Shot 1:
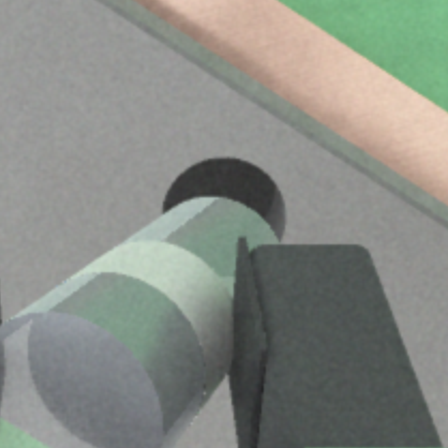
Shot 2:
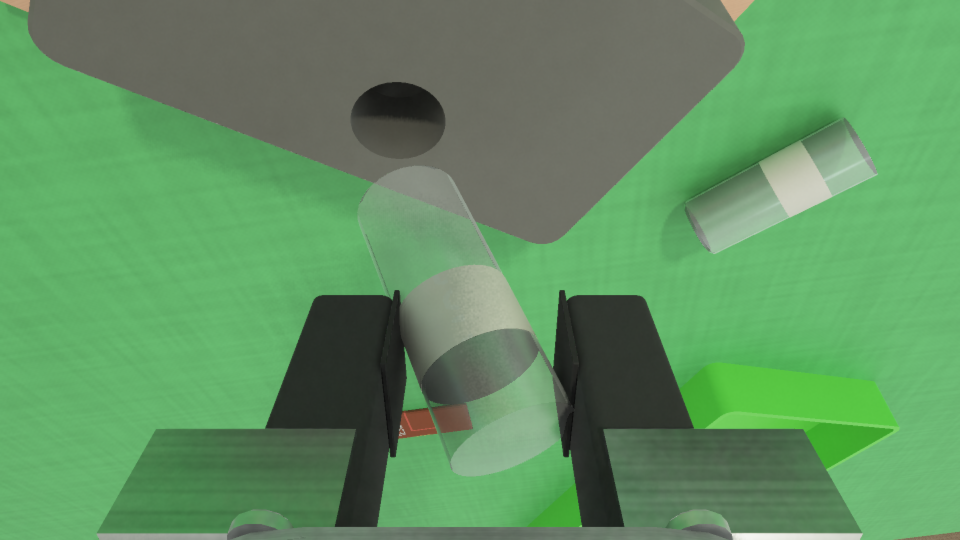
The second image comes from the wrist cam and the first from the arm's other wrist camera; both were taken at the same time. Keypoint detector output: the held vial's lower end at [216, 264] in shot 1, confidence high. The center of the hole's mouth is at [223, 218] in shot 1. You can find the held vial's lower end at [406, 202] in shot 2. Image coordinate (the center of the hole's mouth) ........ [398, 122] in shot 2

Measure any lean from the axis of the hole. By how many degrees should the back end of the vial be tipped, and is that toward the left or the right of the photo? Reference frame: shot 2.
17°, toward the left.
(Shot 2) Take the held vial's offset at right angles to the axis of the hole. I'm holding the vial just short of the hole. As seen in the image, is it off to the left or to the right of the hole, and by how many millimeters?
To the right, 1.3 mm
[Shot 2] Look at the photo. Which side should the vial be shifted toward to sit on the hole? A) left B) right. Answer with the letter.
A
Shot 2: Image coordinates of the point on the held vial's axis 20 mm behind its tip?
[444, 286]
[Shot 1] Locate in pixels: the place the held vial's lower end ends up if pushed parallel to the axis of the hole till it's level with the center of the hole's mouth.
[214, 219]
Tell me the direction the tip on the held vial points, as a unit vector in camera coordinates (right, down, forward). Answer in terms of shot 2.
[-0.37, -0.73, 0.58]
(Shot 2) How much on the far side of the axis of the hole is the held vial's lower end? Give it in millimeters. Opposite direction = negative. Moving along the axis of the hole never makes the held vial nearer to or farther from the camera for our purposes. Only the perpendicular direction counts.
-0.3
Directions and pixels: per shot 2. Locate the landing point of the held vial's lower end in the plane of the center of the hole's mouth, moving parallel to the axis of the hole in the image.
[405, 121]
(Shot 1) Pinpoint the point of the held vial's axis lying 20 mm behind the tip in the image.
[166, 312]
